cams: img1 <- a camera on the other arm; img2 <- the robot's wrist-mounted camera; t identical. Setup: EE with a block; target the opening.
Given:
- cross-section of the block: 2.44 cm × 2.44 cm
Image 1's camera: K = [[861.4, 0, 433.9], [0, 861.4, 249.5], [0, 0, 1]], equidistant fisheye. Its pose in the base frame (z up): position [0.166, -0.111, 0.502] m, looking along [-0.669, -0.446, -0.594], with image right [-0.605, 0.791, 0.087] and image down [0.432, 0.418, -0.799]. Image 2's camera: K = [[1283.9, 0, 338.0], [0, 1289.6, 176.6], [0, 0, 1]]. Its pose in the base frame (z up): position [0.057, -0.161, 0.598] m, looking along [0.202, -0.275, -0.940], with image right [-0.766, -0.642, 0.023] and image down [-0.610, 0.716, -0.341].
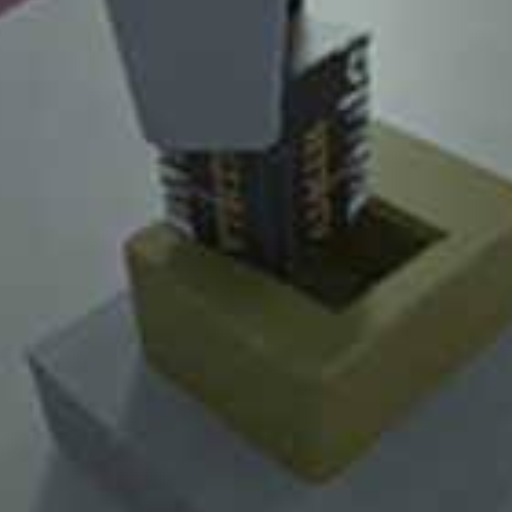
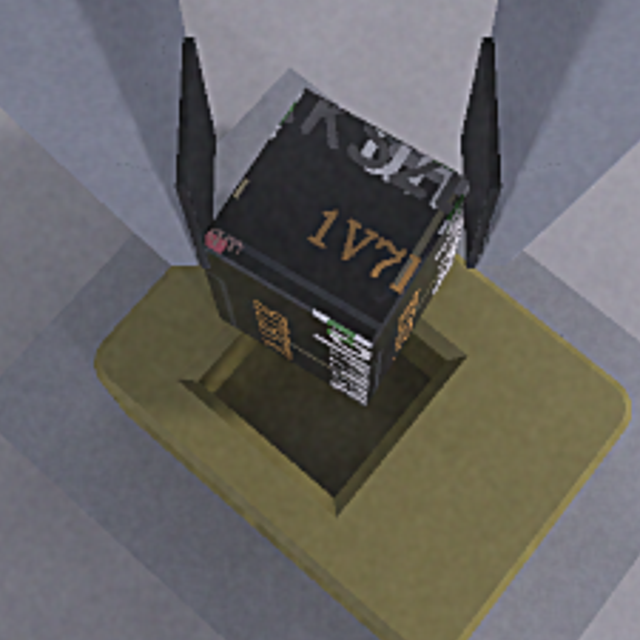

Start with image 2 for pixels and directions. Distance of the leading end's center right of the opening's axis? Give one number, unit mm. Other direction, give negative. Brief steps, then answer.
Leading end at (337, 291), opening at (323, 367)
Gap along the axis ≈ 1.7 mm
Pushed straight in, it lands at (336, 294)
Its miss has a component of 13.1 px right
Scale that way ≈ 6.93 px/mm
Offset = 13.1 / 6.93 = 1.9 mm
Final answer: 1.9

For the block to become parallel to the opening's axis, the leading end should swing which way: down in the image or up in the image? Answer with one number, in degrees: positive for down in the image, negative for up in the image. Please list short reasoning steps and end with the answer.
Leading end at (337, 291)
30 mm back along its center line: (336, 220)
If it were straight, that would be at (342, 228)
The difference has a component of 8.2 px up in the image
At about 7.8 px/mm, that's 8.2 / 7.8 = 1.1 mm
Its rear end leans asin(1.1 / 30) = 2° that way, so its leading end points down in the image
Final answer: -2

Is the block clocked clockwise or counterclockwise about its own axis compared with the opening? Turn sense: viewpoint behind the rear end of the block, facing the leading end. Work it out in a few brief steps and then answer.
Across its leading end, its midline runs from (268, 251) to (407, 333)
Matched to the opening, that would run from (275, 242) to (400, 343)
So it's rolled about 9° counterclockwise
Final answer: counterclockwise

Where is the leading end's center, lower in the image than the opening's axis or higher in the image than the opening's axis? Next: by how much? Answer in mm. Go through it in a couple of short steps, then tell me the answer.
Leading end at (337, 291), opening at (323, 367)
Gap along the axis ≈ 1.7 mm
Pushed straight in, it lands at (336, 294)
Its miss has a component of 72.9 px up in the image
Scale that way ≈ 6.82 px/mm
Offset = 72.9 / 6.82 = 10.7 mm
Final answer: higher, 10.7 mm

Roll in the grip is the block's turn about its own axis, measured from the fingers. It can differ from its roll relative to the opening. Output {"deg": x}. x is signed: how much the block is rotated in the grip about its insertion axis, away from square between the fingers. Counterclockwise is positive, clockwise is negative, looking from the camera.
{"deg": -31}

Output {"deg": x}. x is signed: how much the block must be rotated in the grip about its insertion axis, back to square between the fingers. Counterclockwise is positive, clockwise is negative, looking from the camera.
{"deg": 31}

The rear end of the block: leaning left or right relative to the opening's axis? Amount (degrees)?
left, 1 degree

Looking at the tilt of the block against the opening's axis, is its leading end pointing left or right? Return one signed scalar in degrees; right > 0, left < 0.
1
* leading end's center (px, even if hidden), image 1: (269, 218)
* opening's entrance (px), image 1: (330, 235)
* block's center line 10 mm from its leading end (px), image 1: (265, 168)
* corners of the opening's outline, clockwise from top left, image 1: (224, 236), (327, 178), (436, 234), (335, 304)
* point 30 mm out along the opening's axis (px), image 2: (326, 317)
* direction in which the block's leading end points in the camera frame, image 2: [0.00, 0.37, 0.93]
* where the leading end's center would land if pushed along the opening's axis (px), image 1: (269, 226)

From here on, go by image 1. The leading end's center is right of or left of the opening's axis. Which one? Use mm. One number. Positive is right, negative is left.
-10.5

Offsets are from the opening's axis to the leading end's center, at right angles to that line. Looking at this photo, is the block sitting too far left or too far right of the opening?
It's sitting too far left.

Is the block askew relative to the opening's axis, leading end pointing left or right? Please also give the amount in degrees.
right, 2 degrees
